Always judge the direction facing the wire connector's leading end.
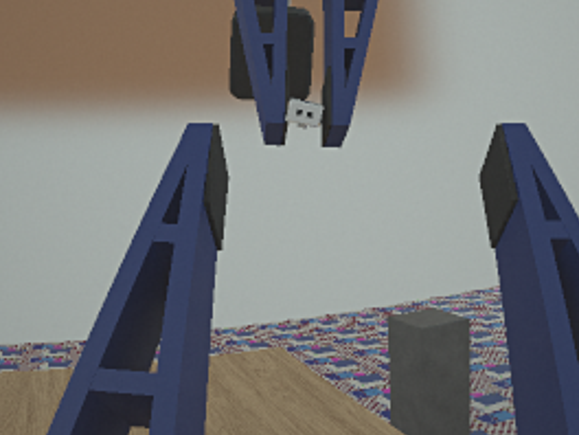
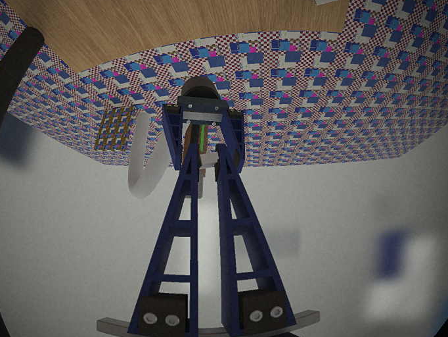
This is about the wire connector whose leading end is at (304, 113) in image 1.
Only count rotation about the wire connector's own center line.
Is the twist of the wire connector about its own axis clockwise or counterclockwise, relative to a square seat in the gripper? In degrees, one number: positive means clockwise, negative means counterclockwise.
10
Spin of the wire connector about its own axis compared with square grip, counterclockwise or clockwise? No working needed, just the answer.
clockwise
